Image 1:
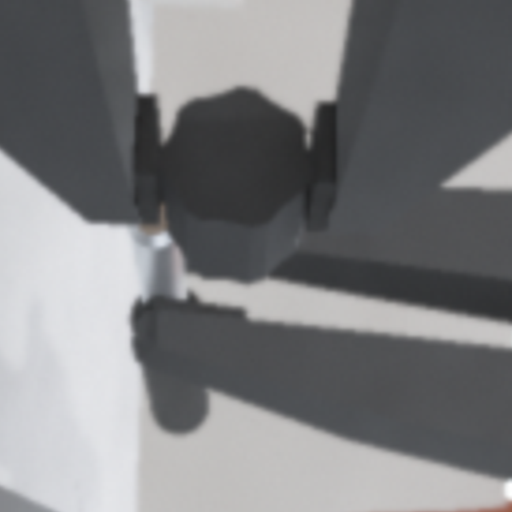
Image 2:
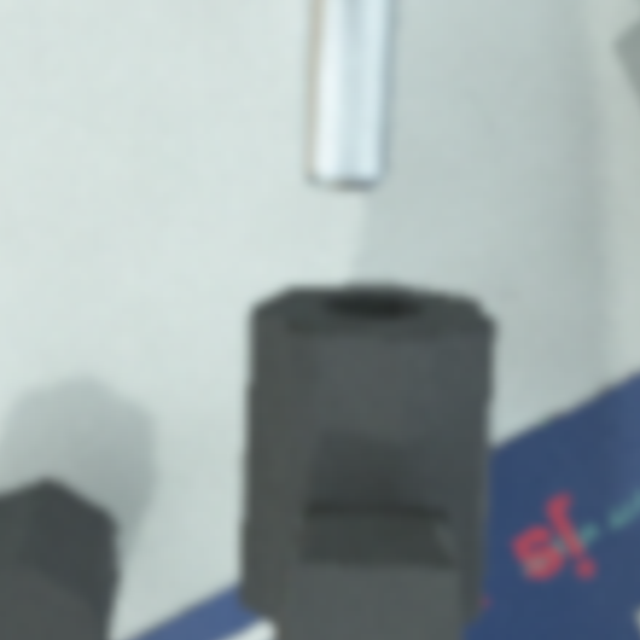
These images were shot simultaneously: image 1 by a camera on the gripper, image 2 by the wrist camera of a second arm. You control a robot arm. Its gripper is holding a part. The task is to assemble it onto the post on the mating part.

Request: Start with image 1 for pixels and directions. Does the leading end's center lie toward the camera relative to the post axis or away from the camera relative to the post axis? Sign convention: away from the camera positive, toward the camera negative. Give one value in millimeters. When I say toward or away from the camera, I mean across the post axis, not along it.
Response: -3.7
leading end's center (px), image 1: (234, 222)
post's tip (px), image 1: (153, 219)
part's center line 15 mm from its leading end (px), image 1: (236, 177)
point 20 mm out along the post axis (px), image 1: (145, 159)
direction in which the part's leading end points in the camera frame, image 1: [-0.08, 0.32, 0.94]
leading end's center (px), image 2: (374, 306)
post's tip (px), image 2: (341, 186)
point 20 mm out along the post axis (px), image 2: (330, 440)
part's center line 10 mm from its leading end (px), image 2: (367, 443)
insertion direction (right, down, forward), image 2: [0.05, -1.00, -0.05]
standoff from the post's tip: 6.8 mm
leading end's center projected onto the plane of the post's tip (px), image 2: (378, 212)
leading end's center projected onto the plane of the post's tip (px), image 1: (233, 240)
